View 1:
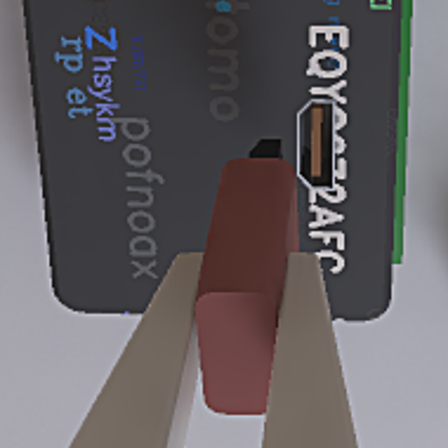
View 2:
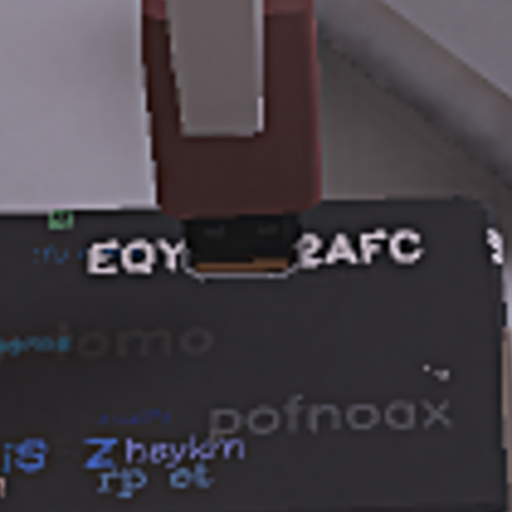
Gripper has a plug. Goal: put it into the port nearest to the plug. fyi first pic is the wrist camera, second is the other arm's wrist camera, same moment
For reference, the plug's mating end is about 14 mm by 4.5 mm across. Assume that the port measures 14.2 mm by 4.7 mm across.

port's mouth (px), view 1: (316, 145)
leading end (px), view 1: (267, 181)
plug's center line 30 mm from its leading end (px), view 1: (246, 311)
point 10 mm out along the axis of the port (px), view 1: (311, 181)
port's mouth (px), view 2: (243, 261)
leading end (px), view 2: (242, 243)
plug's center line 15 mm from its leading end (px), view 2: (236, 150)
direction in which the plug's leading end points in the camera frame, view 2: [0.00, 0.72, 0.70]
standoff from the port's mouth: 9.4 mm
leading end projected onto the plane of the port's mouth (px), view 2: (247, 297)
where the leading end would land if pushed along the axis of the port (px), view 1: (273, 147)
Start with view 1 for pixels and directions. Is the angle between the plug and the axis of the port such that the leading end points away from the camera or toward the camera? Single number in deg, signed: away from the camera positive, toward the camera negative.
-1
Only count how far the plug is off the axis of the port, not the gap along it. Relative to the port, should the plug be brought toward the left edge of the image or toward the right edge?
It should be brought toward the right edge.
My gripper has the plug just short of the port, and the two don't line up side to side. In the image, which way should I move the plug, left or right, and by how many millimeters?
Right, 6.0 mm
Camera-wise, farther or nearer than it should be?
Farther
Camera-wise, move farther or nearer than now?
Nearer
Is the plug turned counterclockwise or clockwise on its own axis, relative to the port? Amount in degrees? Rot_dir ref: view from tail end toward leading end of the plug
counterclockwise, 2°
